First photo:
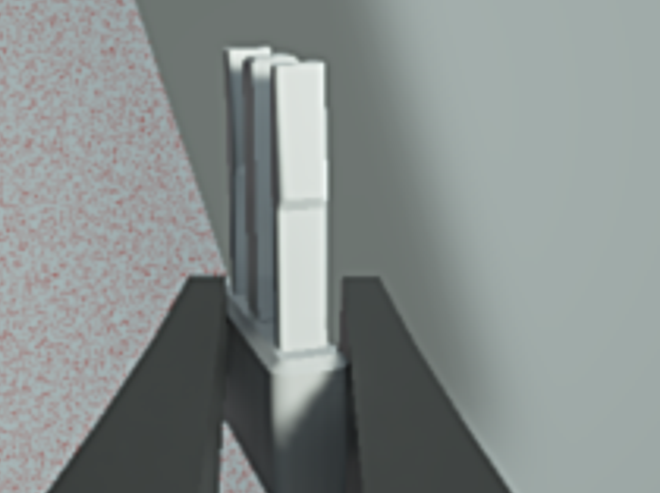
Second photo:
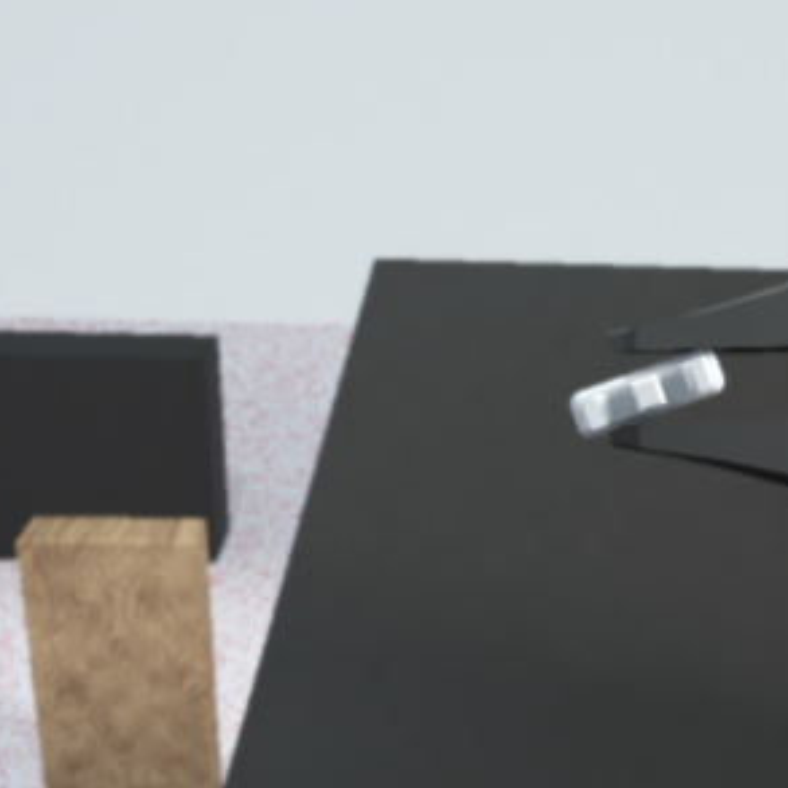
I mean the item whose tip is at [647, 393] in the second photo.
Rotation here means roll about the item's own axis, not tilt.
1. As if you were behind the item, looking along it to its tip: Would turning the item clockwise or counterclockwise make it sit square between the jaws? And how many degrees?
Counterclockwise, 17°
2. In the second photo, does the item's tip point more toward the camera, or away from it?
Toward
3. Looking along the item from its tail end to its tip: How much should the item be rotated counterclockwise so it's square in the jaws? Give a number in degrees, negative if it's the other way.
17
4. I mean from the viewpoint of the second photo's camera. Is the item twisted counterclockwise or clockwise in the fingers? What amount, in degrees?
Counterclockwise, 17°
